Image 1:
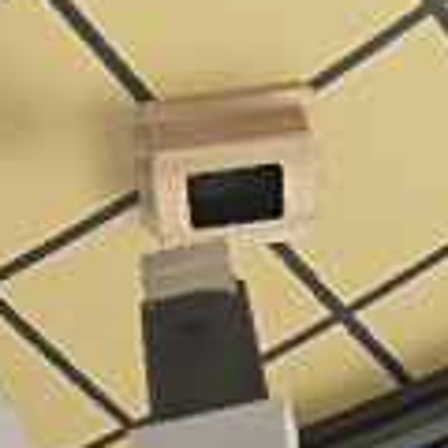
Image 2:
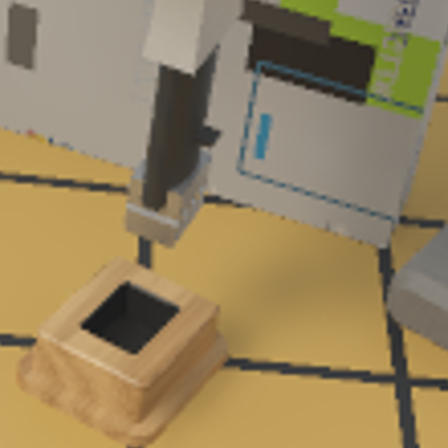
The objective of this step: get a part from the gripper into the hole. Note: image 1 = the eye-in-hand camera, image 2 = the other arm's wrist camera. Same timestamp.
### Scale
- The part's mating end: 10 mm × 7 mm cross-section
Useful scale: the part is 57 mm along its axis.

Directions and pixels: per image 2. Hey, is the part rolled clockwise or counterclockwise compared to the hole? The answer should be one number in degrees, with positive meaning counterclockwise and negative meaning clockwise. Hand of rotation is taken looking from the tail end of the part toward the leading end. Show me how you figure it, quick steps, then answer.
Across its leading end, its midline runs from [139, 210] to [186, 228]
Matched to the hole, that would run from [141, 208] to [185, 230]
So it's rolled about 8° counterclockwise
So: 8

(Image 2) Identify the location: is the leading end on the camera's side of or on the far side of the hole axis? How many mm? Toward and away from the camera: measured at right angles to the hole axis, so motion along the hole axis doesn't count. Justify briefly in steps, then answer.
Image 2: leading end at [163, 219], hole at [130, 316]
Image 1: leading end at [188, 266], hole at [235, 197]
Let g be the gap along the axis, d the offset away from image 2's camera, and s the offset to the right in image 2
s ≈ 2.3 mm
In image 2 it looks 13.0 mm out along the axis: 0.75 g + 0.66 d = 13.0
In image 1 it looks -6.9 mm across the axis (right is positive): -0.93 d - 0.36 s = -6.9
Solving: g = 11.6 mm, d = 6.5 mm
So: far side, 6.5 mm

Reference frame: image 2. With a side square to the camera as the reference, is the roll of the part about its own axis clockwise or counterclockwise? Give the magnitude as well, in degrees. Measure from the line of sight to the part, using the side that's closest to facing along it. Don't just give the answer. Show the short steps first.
Across its leading end, its midline runs from [139, 210] to [186, 228]
Square to the camera, that would run from [137, 215] to [188, 223]
So it's rolled about 18° clockwise
So: clockwise, 18 deg

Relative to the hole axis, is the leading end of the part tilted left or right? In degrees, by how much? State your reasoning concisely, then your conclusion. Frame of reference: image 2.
Leading end at [163, 219]
30 mm back along its center line: [195, 22]
If it were straight, that would be at [193, 20]
The difference has a component of 1.8 px right
At about 8.52 px/mm, that's 1.8 / 8.52 = 0.2 mm
Its tail end leans asin(0.2 / 30) = 0° that way
So: 0 deg

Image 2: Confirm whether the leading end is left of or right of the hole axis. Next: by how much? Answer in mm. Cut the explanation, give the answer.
right, 2.3 mm

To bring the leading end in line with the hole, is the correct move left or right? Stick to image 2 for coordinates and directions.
left
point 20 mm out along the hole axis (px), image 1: [256, 298]
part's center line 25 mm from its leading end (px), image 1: [210, 412]
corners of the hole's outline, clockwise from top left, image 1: [187, 176], [280, 163], [283, 217], [192, 229]
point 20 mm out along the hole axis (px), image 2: [148, 195]
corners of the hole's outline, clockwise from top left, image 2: [79, 326], [126, 281], [180, 307], [134, 354]
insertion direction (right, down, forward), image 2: [-0.14, 0.79, 0.60]
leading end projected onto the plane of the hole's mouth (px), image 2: [152, 287]
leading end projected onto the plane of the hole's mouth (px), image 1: [181, 209]

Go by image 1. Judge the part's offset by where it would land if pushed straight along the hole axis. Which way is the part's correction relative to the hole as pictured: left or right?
Right

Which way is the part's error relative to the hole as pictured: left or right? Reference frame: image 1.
Left
